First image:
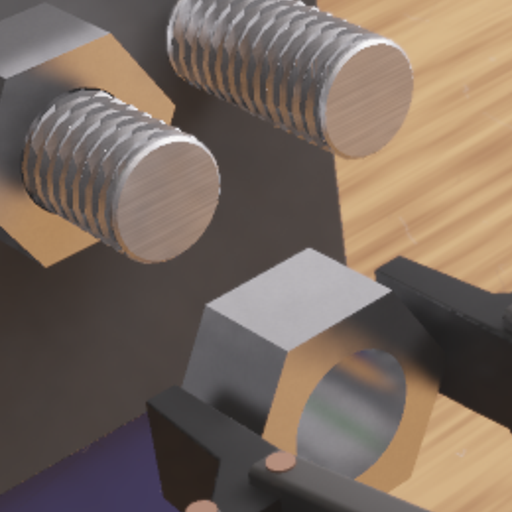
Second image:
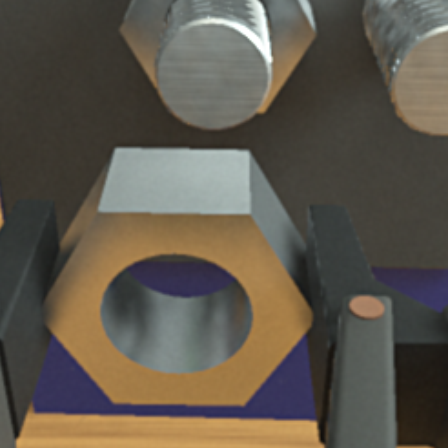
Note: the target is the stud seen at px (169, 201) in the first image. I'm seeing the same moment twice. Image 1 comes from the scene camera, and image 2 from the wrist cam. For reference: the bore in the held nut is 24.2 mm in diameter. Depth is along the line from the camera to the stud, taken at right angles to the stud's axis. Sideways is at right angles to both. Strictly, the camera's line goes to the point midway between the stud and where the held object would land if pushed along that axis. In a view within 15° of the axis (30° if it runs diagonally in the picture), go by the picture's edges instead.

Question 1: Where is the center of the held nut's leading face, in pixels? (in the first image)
(270, 370)
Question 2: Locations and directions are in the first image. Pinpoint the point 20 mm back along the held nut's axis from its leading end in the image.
(350, 417)
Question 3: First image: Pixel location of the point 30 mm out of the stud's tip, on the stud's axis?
(281, 262)
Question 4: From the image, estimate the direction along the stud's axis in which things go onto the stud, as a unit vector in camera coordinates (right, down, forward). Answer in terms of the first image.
[-0.70, -0.38, 0.60]
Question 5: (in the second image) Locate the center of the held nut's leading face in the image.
(184, 244)
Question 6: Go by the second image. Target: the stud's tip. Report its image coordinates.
(213, 77)
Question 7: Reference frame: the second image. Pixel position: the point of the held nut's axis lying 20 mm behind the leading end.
(176, 315)
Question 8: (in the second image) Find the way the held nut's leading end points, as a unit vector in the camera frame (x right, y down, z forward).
[0.00, -0.54, 0.84]
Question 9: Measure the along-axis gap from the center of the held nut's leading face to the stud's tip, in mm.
28.3 mm
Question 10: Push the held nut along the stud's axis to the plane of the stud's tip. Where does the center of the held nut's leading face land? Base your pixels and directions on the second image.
(193, 169)
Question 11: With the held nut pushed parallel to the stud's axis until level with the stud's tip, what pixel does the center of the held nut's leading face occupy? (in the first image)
(168, 310)
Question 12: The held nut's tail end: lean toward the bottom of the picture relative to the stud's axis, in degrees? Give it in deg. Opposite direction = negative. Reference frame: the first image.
0
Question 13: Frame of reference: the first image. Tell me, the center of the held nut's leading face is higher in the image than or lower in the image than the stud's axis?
Lower
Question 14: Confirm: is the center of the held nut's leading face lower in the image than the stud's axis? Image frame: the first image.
Yes
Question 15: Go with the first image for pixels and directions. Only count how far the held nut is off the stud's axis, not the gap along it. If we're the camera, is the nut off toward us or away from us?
away from us
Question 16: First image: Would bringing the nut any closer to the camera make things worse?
No
